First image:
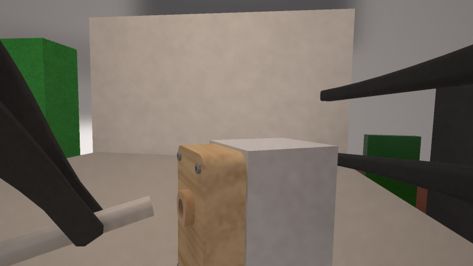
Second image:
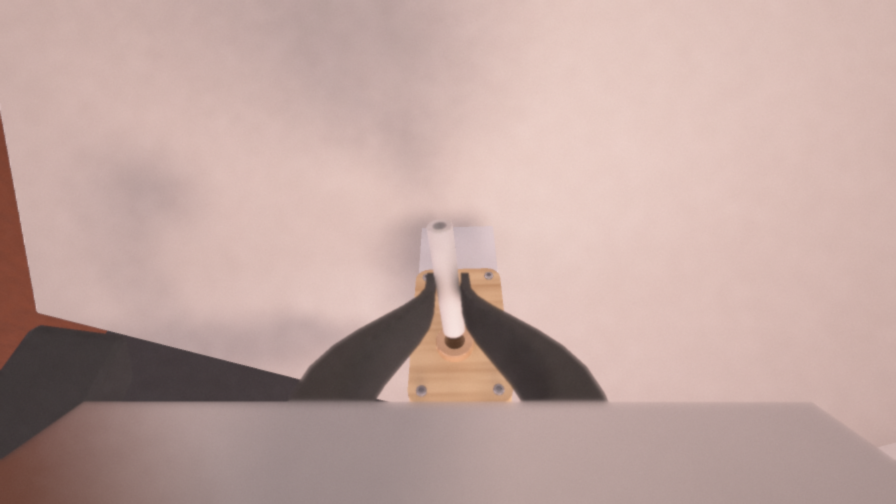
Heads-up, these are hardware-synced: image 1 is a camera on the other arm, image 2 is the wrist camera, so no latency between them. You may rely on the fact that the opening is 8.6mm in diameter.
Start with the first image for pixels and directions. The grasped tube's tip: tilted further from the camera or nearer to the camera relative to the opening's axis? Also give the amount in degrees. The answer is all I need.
0 deg

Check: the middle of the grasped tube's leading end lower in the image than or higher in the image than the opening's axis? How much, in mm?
Higher, 3 mm

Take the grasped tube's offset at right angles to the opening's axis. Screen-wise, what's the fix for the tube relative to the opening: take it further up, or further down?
Take it further down on the screen.

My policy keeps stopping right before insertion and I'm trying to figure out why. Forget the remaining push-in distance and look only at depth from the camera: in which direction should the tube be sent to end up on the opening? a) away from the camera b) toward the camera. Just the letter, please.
a

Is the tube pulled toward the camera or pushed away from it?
pulled

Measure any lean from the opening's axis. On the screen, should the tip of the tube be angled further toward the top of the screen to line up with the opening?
No
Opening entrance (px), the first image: [180, 208]
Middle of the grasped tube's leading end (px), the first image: [150, 206]
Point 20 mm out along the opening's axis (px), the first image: [130, 216]
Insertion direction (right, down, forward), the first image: [0.89, -0.02, 0.45]
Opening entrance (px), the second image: [454, 340]
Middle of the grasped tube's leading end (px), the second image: [454, 329]
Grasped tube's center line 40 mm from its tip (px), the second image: [442, 244]
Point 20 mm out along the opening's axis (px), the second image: [452, 311]
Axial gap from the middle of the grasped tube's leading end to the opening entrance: 12 mm
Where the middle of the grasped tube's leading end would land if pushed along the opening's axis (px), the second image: [455, 346]
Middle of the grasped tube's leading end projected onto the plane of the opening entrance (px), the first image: [180, 201]
